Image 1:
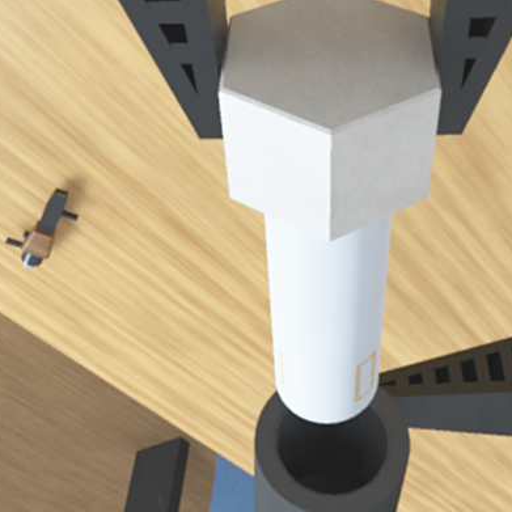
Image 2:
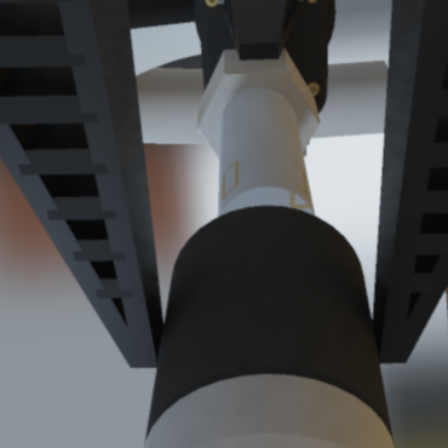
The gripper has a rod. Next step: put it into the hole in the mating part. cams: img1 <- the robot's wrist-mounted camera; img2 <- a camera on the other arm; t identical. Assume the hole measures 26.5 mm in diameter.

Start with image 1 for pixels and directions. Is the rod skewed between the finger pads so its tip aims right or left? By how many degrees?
Left, 2 degrees

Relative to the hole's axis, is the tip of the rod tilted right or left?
Right

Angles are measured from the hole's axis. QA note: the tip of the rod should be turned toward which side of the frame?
Left

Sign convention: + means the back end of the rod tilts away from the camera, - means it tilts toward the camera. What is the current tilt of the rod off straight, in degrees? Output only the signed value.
-2

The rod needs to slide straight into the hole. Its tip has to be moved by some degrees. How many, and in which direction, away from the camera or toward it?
2 degrees, toward the camera.

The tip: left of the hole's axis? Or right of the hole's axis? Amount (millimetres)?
Left, 3 mm
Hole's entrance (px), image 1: [332, 438]
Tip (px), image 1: [327, 374]
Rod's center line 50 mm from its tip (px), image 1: [328, 224]
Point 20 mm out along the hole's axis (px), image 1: [338, 391]
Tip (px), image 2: [267, 233]
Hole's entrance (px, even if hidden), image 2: [268, 291]
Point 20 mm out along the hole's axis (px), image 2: [267, 237]
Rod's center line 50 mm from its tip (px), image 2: [260, 147]
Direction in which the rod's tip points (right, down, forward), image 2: [0.05, 0.60, -0.80]
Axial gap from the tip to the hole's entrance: 26 mm
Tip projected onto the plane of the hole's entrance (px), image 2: [268, 303]
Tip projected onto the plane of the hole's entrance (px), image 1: [320, 438]

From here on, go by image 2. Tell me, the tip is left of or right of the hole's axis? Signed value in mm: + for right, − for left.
0

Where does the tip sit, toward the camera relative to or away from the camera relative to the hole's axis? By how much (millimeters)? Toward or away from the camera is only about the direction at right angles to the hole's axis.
Away, 3 mm
